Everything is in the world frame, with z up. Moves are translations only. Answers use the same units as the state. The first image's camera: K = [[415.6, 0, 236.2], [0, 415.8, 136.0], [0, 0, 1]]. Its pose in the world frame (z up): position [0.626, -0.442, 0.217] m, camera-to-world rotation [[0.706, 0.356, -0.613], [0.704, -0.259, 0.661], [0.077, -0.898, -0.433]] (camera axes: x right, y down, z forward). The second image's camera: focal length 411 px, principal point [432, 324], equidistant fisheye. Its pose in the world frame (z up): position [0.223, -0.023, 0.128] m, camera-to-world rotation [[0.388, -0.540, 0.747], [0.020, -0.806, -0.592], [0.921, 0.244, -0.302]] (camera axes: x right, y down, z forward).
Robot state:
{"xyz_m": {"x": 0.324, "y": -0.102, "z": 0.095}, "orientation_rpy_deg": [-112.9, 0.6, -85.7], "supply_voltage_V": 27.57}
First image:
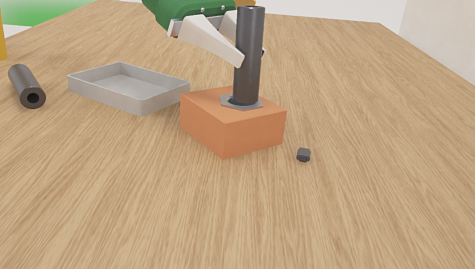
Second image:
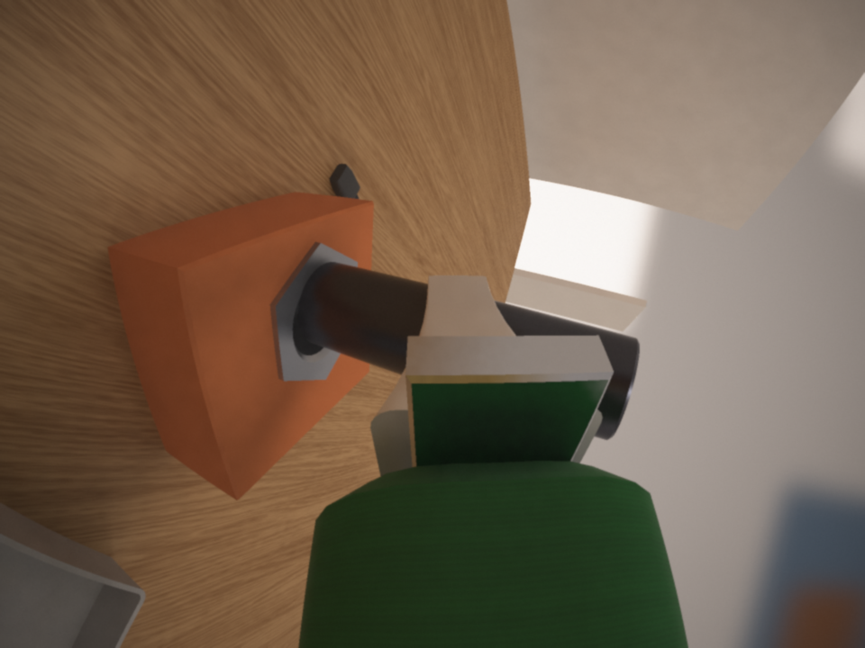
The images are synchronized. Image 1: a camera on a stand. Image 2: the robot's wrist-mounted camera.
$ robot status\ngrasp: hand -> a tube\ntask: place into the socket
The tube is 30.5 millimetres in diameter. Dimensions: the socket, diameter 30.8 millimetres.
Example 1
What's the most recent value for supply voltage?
27.57 V

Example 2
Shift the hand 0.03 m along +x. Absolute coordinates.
{"x": 0.354, "y": -0.102, "z": 0.095}

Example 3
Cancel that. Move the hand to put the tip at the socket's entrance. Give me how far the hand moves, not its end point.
{"x": -0.002, "y": -0.005, "z": -0.001}
